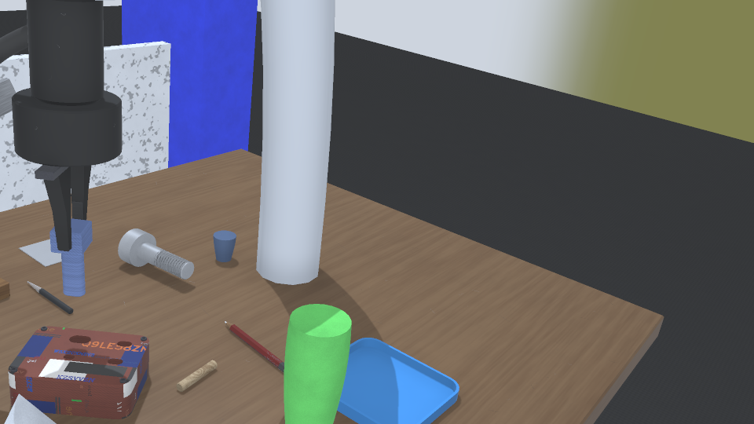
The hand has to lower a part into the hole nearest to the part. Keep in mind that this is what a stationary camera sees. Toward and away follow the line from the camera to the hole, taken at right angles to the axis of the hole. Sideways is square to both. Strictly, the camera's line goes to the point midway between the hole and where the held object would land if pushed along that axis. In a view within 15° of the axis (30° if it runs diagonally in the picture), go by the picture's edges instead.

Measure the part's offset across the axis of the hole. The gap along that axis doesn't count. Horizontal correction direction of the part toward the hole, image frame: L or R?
R

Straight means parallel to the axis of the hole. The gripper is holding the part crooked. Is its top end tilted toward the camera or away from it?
toward
